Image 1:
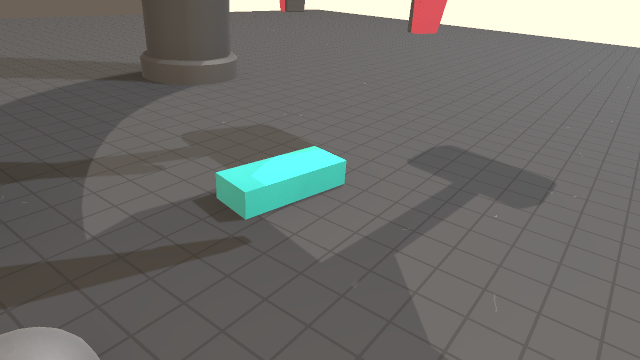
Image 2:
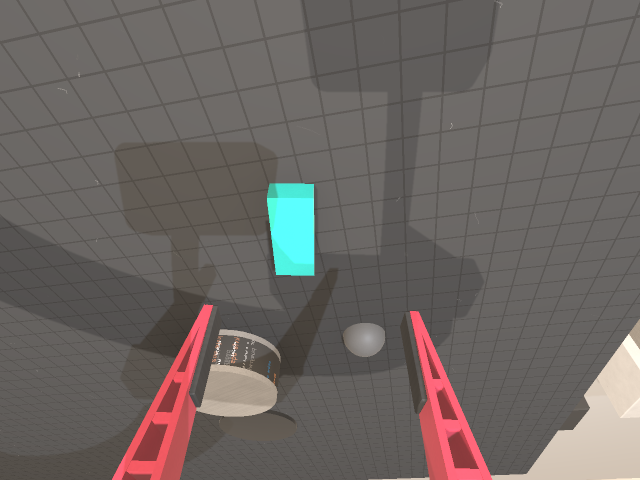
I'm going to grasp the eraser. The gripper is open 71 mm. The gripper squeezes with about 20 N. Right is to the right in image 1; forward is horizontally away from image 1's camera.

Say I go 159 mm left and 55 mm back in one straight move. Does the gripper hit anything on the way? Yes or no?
No
